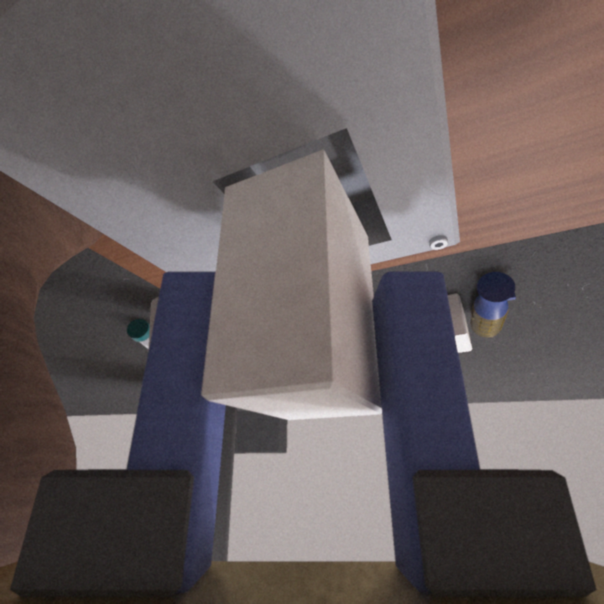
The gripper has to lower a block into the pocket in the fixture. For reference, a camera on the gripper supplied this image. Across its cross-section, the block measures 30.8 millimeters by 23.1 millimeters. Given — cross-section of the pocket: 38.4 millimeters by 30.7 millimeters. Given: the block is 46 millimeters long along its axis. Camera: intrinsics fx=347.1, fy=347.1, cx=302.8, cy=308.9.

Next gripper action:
It's lined up and straight, so guide it straight in.
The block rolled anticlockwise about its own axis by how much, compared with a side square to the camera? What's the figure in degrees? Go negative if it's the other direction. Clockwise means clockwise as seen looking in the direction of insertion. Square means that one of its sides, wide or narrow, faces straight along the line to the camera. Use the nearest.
25
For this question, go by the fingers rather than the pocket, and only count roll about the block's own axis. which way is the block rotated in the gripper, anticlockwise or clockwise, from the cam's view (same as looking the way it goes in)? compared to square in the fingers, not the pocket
anticlockwise
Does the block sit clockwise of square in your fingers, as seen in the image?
No
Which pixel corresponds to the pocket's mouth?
[312, 214]
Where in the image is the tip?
[303, 211]
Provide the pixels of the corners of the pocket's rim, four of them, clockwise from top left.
[212, 181], [346, 127], [392, 240], [292, 265]
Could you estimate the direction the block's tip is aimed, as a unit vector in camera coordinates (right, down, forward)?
[0.00, -0.91, 0.41]
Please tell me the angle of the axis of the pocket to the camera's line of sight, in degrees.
51°
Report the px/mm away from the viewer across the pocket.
2.7
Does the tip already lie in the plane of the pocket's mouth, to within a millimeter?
yes
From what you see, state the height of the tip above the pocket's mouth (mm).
0.2 mm
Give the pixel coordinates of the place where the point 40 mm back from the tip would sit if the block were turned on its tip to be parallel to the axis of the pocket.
[303, 375]
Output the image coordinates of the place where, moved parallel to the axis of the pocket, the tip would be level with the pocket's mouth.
[303, 211]
